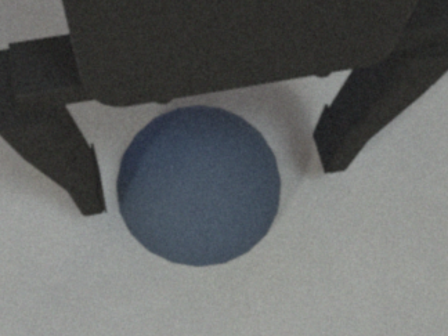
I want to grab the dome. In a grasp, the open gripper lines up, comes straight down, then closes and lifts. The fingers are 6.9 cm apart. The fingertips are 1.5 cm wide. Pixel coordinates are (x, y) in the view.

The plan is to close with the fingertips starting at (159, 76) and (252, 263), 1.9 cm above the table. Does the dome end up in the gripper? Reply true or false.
false
